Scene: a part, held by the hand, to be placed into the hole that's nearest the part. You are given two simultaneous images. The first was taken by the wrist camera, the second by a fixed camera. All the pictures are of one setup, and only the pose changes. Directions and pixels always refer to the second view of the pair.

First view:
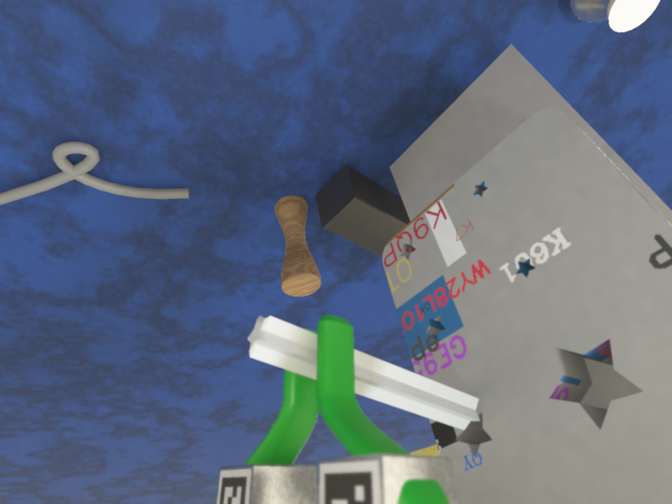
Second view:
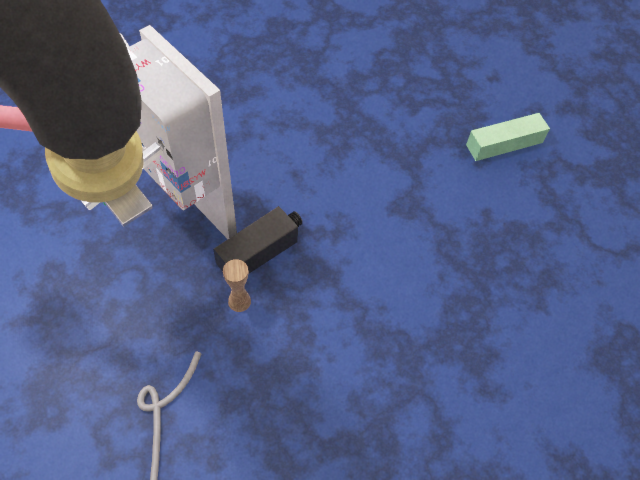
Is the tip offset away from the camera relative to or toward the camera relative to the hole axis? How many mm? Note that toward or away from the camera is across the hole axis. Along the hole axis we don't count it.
away, 5.1 mm

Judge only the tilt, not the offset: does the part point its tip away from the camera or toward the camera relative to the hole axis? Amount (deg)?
toward, 7°

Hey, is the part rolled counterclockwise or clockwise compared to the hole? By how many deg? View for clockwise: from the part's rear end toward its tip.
clockwise, 14°

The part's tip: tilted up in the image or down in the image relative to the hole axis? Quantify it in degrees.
up, 7°
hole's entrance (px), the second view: (161, 143)
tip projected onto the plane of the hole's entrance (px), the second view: (160, 146)

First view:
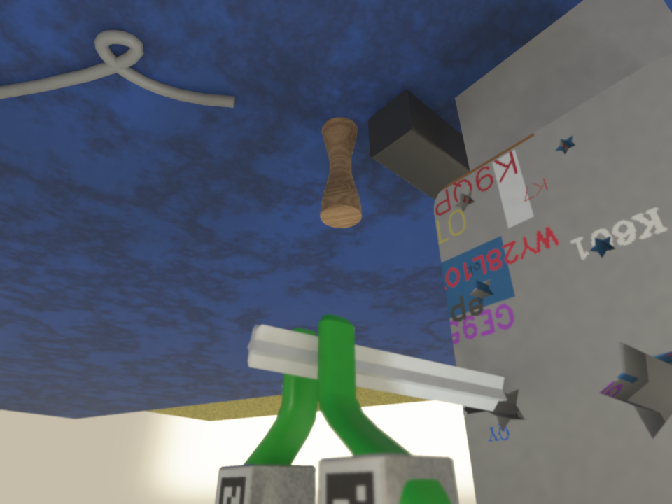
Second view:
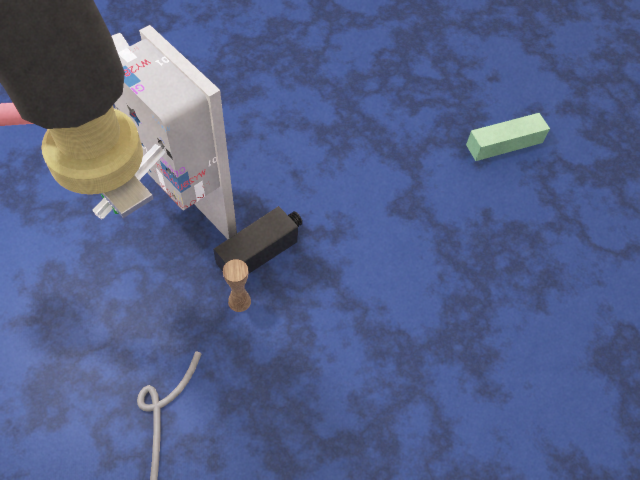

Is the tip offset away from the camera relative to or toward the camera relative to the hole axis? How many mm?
away, 2.6 mm

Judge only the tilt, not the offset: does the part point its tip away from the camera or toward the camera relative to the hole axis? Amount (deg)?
away, 5°

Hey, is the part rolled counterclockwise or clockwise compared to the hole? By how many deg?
0°

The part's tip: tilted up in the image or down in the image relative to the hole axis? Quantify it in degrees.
up, 14°
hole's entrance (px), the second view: (161, 143)
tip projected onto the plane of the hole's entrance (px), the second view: (162, 147)
